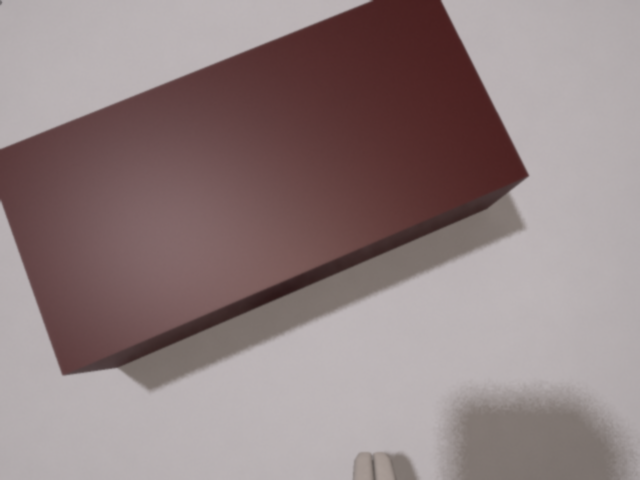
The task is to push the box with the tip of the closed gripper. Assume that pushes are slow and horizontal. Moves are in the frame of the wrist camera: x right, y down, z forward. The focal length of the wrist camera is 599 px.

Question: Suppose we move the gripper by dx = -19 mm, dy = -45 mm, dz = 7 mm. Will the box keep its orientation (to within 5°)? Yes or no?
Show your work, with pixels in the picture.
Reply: The push goes from (371, 457) to (277, 221).
In the picture, it goes mostly up.
The center of mass is at (263, 185). Projected to the push's height, it's at (260, 177).
The push's line passes through the center of mass.
Pushing up, through the center of mass, slides it with almost no turn.
Answer: Yes
